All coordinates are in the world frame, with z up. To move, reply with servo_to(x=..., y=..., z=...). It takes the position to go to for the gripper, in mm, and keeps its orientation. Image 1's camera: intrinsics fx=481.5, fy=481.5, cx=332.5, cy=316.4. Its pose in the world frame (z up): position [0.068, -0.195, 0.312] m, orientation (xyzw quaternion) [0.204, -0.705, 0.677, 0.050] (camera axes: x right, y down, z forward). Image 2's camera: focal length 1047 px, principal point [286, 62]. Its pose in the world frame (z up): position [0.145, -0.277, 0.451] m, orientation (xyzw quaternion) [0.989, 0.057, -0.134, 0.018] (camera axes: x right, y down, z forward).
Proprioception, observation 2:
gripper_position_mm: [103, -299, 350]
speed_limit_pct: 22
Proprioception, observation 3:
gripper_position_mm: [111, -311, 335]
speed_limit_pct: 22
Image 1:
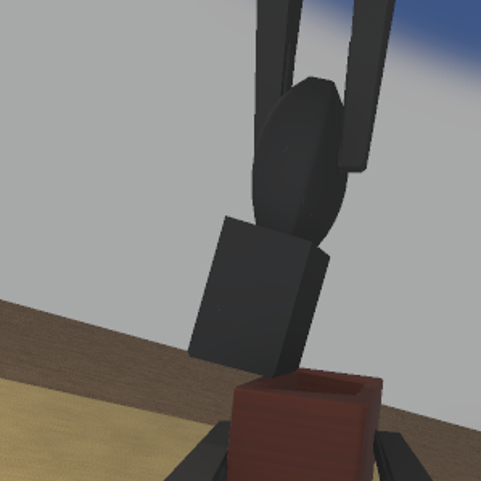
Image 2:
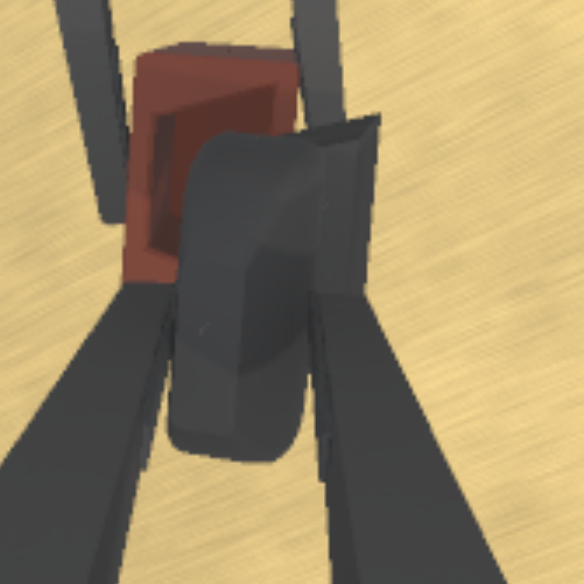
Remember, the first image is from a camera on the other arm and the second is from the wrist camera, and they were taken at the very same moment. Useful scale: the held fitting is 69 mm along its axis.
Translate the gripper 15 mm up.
servo_to(x=111, y=-311, z=350)

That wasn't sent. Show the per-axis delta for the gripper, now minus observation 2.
[8, -12, -15]

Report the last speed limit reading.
22%
